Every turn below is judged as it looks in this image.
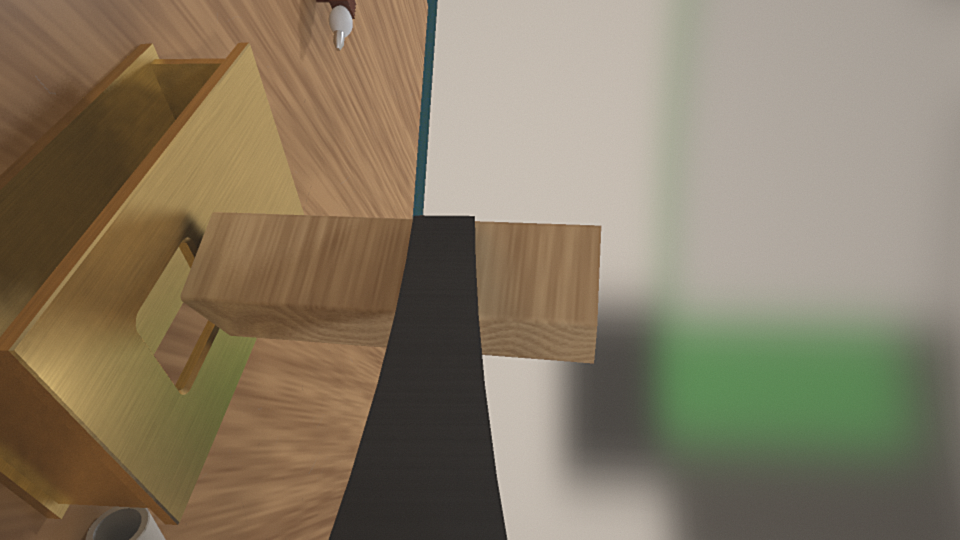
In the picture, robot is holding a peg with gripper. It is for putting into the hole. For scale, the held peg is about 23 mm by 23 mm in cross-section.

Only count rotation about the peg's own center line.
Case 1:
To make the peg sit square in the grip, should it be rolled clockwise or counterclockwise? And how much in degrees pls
24 degrees clockwise
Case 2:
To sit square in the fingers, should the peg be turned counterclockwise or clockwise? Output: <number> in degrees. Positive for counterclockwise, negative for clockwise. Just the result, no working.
-24
